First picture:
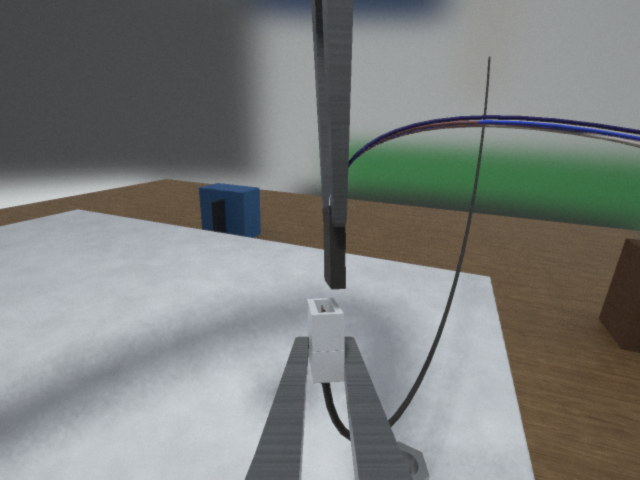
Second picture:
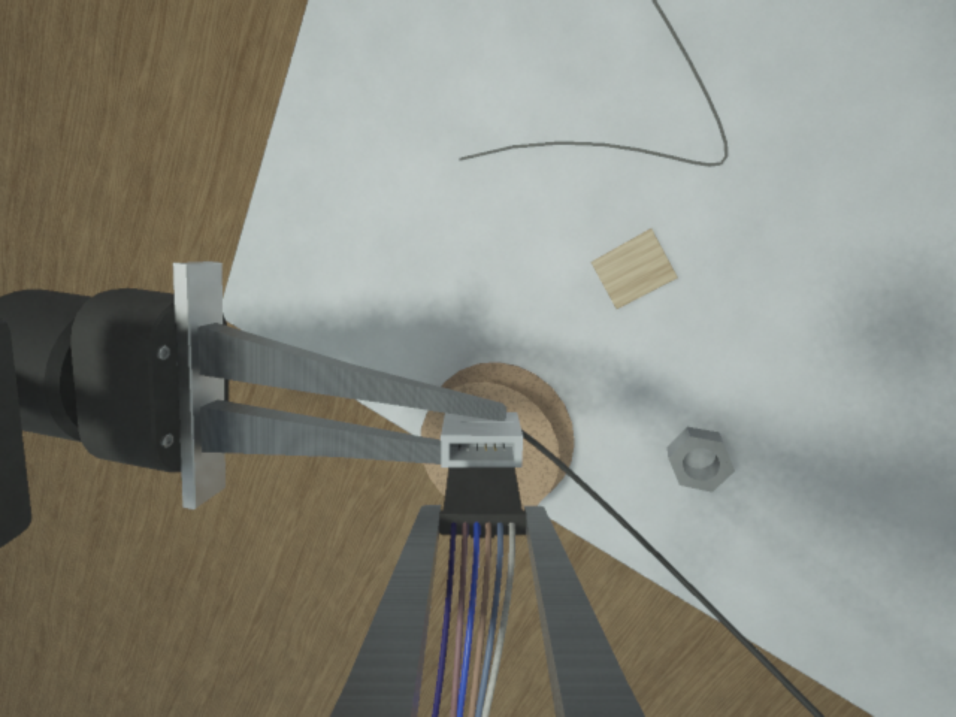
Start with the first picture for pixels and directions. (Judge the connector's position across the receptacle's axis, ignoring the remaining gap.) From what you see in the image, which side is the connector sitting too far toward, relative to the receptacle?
The right
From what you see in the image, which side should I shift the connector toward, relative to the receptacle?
The left
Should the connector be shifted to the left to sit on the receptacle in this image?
Yes
